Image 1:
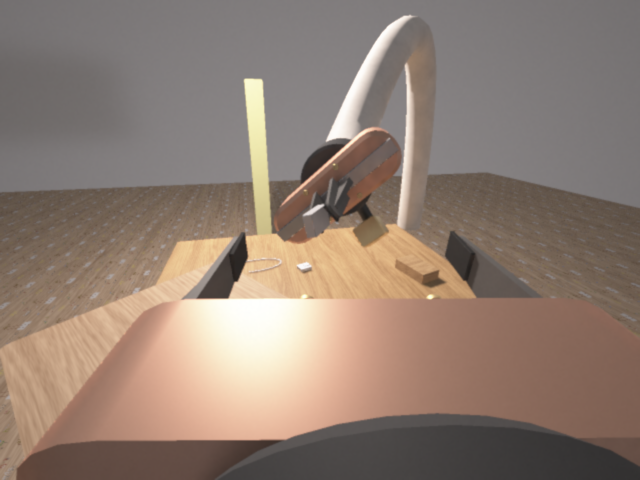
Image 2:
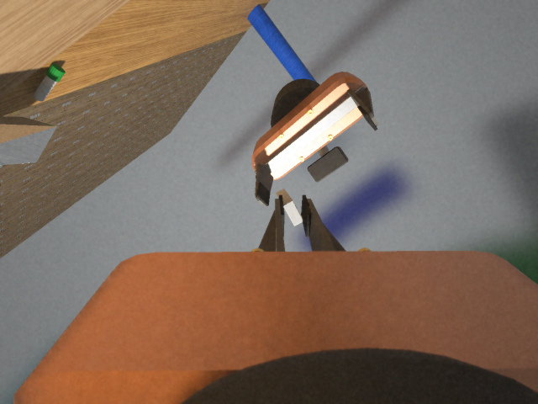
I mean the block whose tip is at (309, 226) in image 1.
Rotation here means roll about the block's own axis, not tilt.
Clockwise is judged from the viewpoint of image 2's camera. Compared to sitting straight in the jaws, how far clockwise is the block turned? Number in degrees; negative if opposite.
-28.3
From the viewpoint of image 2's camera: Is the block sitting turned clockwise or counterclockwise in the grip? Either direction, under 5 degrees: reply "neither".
counterclockwise
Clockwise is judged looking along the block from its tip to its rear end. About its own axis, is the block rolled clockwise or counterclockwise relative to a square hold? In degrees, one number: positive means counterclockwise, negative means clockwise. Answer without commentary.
-28.3
